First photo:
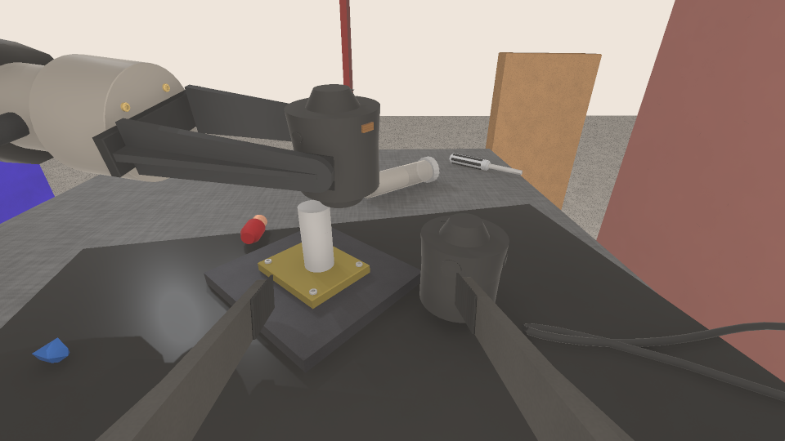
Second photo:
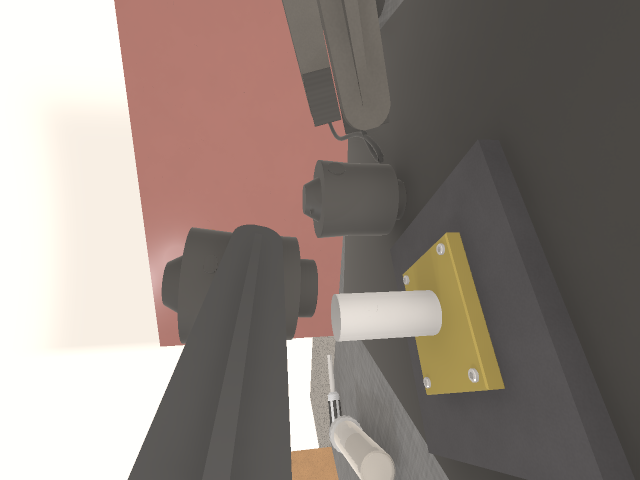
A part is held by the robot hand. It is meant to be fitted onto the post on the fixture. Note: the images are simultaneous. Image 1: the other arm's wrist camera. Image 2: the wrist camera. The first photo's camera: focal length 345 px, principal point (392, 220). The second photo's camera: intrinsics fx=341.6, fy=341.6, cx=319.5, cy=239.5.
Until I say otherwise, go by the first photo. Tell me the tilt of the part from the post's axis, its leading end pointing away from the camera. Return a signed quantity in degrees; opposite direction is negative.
5
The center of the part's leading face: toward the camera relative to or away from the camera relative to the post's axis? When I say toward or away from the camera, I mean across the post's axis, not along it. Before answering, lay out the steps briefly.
The first photo: leading end at (341, 197), post at (313, 206)
The second photo: leading end at (312, 288), post at (335, 317)
Let g be the gap along the axis, d the offset away from the first photo's camera, and s the offset to the right in the first photo
s ≈ 18.5 mm
In the first photo it looks 4.1 mm out along the axis: 0.91 g + 0.41 d - 0.02 s = 4.1
In the second photo it looks -14.9 mm across the axis (down is positive): 0.9 d - 0.43 s = -14.9
Solving: g = 8.4 mm, d = -7.7 mm
So: Toward
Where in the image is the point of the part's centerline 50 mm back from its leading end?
(334, 120)
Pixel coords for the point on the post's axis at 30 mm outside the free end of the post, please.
(309, 163)
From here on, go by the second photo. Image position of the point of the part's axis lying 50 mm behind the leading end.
(207, 284)
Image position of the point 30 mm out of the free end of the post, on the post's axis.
(269, 320)
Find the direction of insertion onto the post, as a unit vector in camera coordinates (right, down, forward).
[0.99, -0.01, 0.17]
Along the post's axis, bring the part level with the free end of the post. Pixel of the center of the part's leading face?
(328, 287)
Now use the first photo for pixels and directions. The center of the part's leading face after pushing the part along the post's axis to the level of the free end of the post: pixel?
(342, 208)
